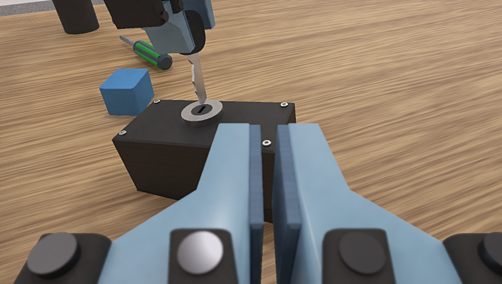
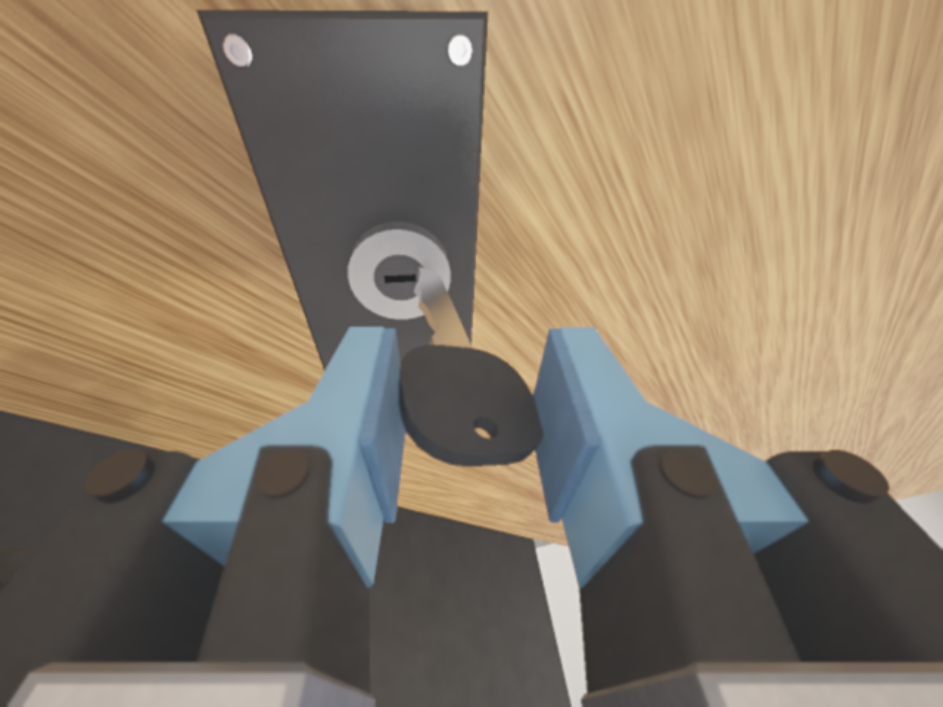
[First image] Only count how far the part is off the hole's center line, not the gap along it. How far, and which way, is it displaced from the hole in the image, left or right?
1.3 mm right
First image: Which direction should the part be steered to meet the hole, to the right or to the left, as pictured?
It should be steered to the left.
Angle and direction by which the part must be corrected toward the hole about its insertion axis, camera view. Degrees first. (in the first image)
18° counterclockwise
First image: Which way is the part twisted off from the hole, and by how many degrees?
Clockwise, 18°
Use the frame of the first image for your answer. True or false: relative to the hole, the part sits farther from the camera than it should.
True
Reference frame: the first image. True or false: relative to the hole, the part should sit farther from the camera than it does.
False
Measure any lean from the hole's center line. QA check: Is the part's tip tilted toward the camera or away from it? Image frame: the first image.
The tip is tilted 7° toward the camera.
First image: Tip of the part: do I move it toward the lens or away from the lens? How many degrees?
Away from the lens, 7°
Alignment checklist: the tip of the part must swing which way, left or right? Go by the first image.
right
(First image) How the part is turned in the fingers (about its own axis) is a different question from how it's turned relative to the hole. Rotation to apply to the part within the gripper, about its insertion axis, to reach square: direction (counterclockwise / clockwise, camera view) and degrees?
counterclockwise, 18°
